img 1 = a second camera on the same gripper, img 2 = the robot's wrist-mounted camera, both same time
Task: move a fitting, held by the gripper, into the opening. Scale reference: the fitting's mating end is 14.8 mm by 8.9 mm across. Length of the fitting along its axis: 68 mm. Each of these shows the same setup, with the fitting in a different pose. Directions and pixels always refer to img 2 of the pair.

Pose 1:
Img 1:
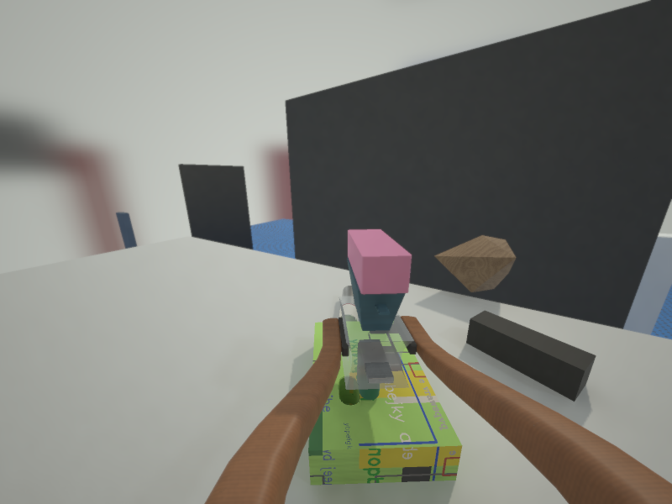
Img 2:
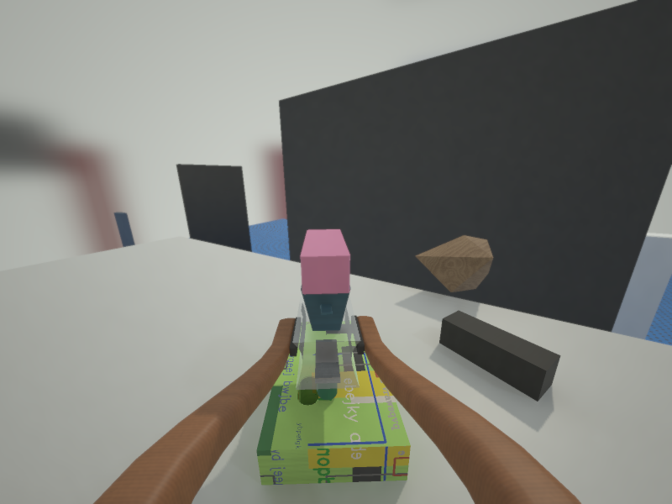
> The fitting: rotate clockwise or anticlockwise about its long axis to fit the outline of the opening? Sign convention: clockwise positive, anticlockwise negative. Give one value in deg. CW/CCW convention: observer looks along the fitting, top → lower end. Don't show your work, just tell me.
0

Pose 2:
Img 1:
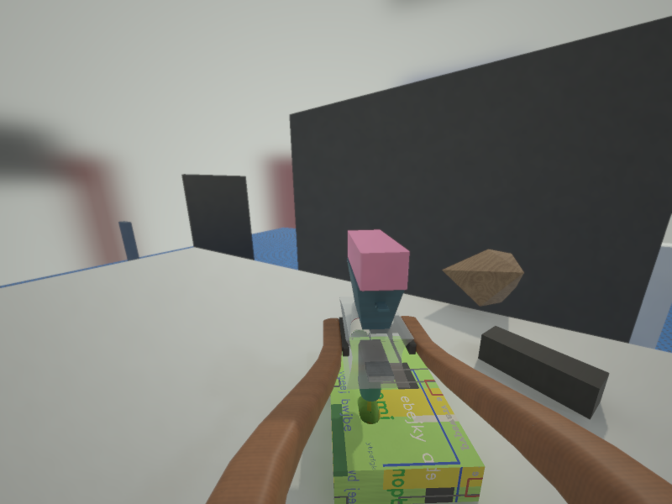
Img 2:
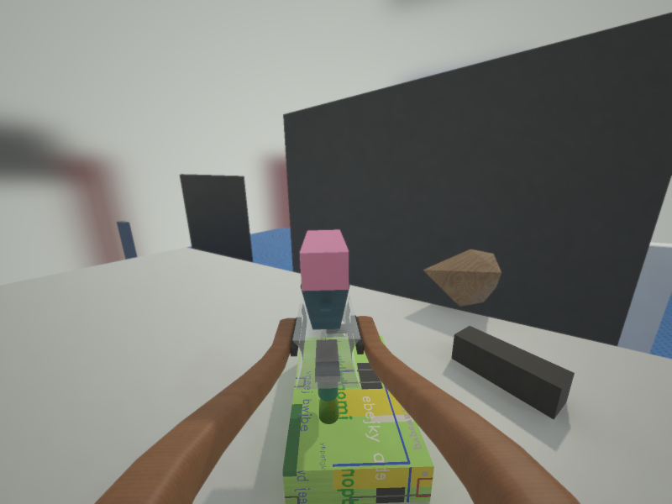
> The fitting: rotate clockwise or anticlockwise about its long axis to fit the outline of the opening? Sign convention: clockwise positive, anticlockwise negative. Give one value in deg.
0

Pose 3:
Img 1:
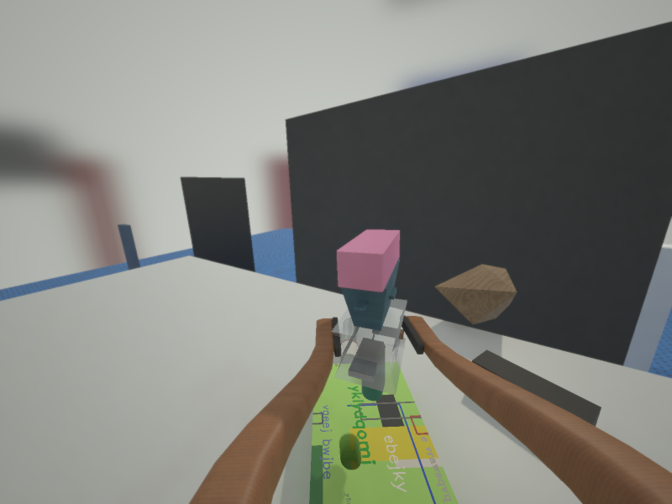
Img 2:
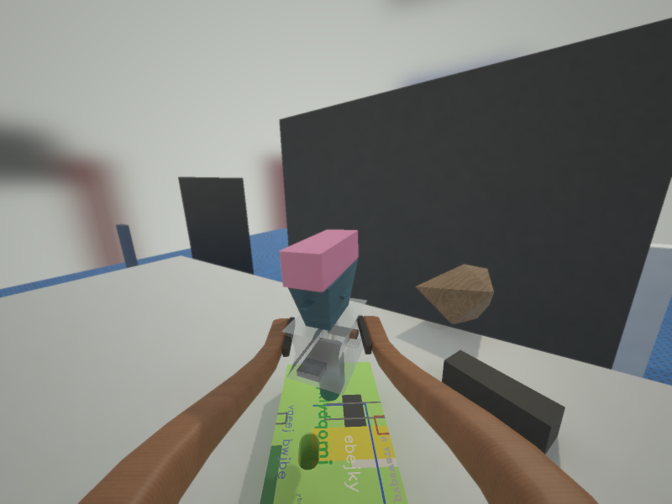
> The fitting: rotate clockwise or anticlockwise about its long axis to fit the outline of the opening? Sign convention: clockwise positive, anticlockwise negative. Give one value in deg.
-24

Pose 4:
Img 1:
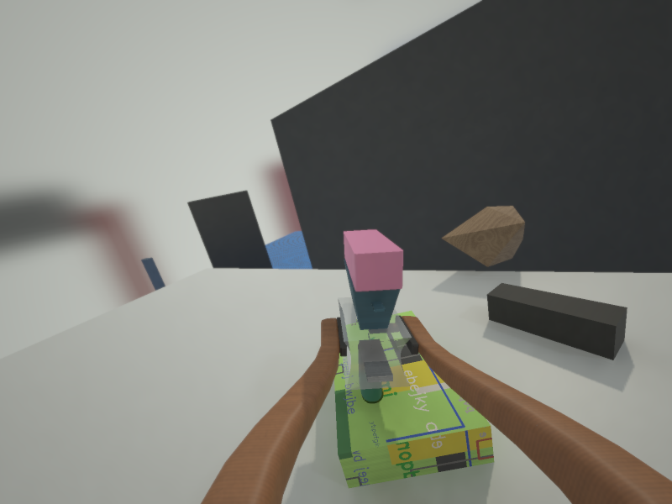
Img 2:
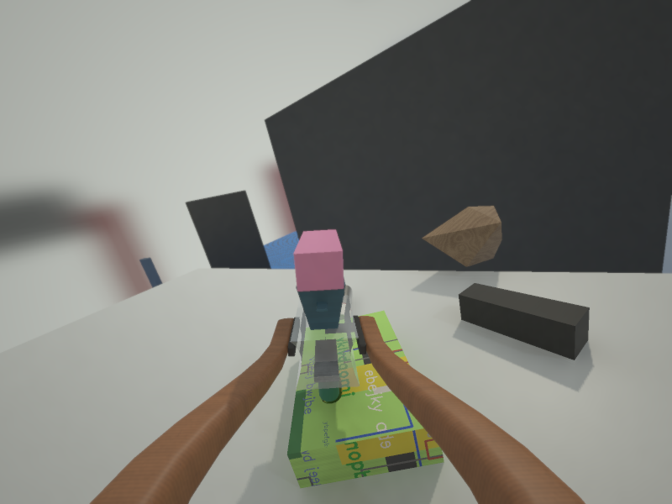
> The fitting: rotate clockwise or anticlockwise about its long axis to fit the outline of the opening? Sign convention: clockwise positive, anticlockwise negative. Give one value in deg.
1

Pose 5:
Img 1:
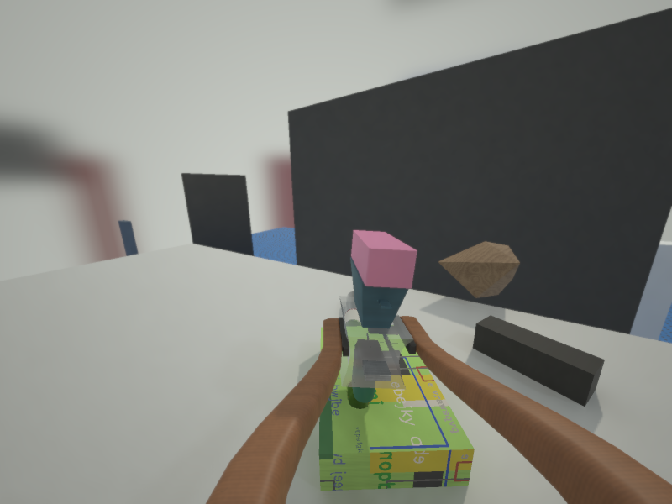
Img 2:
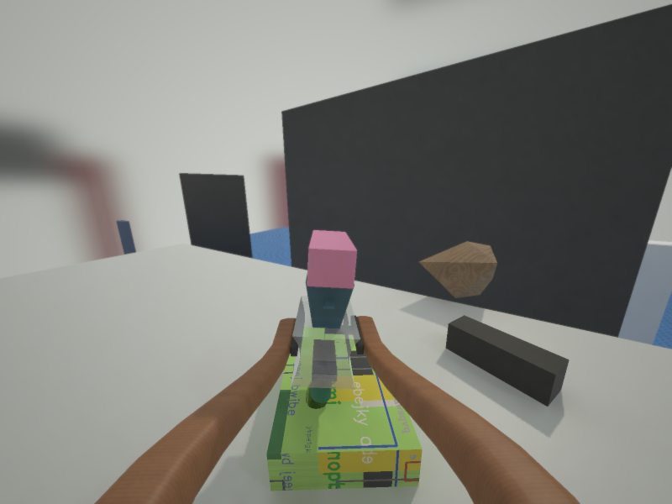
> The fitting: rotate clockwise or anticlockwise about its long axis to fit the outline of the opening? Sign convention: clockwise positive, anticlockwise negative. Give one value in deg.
0

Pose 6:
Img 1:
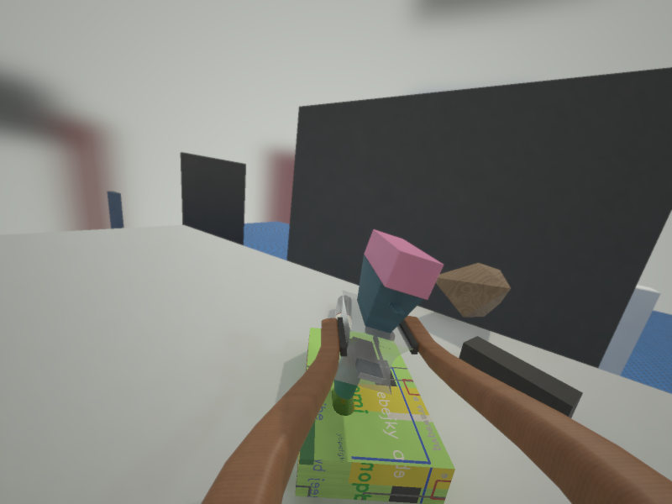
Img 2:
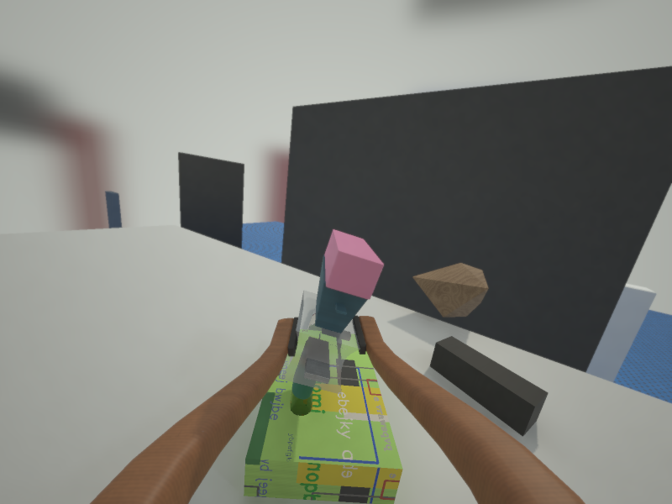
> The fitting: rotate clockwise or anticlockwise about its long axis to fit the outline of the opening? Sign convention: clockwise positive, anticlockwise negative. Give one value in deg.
0
